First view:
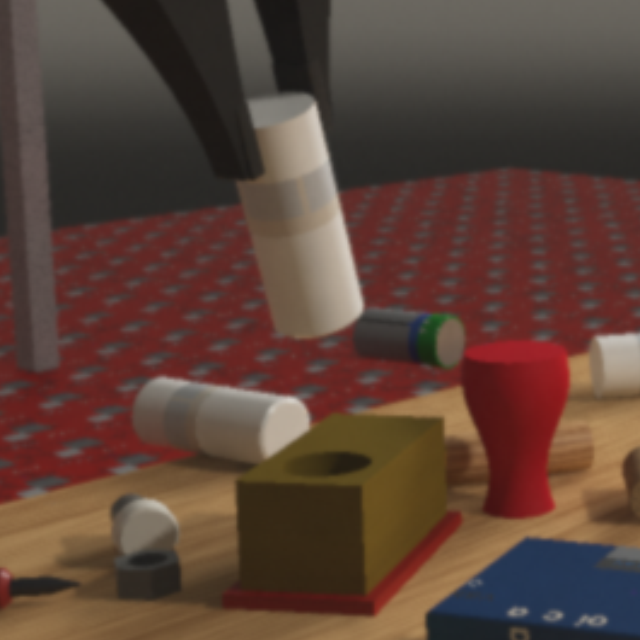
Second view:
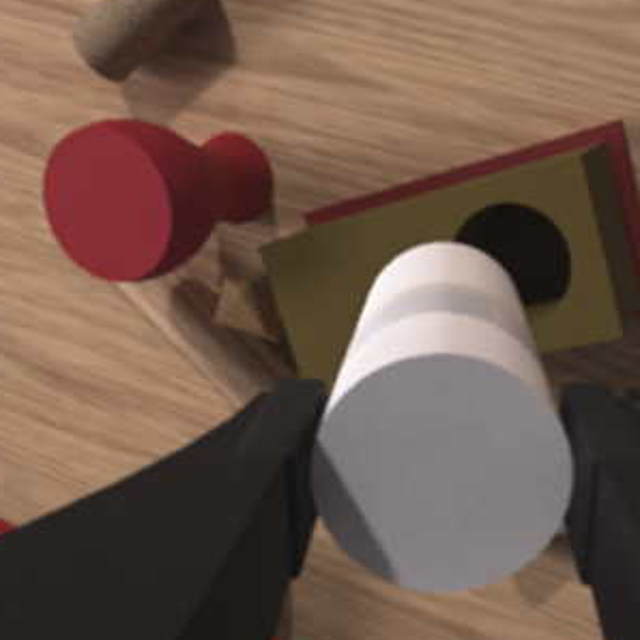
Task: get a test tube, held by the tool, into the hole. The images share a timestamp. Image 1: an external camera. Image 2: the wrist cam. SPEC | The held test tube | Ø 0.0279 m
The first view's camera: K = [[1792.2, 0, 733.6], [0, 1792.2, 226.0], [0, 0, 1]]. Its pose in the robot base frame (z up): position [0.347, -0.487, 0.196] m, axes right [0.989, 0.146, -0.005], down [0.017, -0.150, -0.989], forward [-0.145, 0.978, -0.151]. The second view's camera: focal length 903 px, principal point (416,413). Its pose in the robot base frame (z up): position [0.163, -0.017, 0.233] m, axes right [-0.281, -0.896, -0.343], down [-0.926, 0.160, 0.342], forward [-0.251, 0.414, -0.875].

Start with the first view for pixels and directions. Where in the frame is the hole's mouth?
(326,464)
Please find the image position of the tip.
(319,318)
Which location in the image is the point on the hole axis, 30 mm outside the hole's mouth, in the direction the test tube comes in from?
(322,372)
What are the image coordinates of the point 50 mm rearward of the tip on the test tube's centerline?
(283,174)
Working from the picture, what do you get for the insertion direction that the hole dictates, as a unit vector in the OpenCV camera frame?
[0.01, 0.99, 0.15]
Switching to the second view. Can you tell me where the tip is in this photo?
(443,319)
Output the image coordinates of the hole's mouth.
(508,266)
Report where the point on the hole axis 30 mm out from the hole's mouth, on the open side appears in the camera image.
(470,296)
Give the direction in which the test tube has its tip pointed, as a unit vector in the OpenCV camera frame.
[0.03, -0.34, 0.94]
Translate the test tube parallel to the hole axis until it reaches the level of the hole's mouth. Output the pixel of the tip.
(510,266)
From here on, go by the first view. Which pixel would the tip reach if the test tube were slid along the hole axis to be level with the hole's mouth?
(325,464)
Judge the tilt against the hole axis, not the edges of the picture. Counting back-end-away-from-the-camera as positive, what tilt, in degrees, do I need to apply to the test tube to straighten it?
15 degrees
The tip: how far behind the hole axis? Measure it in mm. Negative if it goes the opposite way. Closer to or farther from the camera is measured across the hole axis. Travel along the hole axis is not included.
-0.2
